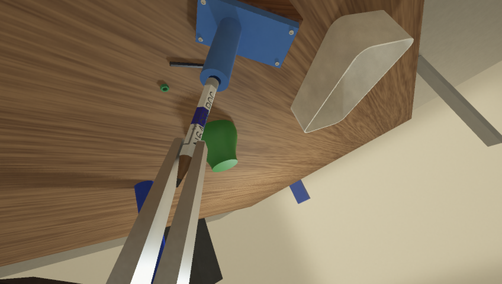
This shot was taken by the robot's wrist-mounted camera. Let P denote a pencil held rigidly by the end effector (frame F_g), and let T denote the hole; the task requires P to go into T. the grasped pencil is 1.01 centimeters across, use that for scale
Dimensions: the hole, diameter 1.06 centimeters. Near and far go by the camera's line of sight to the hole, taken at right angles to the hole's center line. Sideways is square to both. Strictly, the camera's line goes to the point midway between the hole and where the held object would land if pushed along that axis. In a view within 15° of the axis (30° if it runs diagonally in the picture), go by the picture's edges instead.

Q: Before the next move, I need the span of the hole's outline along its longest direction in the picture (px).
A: 13 px

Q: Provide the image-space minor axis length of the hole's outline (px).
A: 9 px

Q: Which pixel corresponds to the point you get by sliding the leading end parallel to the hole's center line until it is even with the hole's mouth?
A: x=213, y=78

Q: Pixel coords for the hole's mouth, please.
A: x=214, y=80

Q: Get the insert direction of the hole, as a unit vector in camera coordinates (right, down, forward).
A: [0.12, -0.83, 0.54]

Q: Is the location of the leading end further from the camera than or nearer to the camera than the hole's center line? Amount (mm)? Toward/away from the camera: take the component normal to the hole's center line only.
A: nearer, 2.5 mm

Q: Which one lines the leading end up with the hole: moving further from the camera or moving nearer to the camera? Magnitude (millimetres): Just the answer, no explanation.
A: further, 2.5 mm

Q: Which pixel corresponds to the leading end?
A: x=212, y=81

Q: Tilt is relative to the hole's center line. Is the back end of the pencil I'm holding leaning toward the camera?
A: Yes.

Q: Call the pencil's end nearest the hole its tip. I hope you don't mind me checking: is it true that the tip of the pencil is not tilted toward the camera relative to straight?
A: Yes

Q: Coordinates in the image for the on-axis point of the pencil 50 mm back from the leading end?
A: x=196, y=130
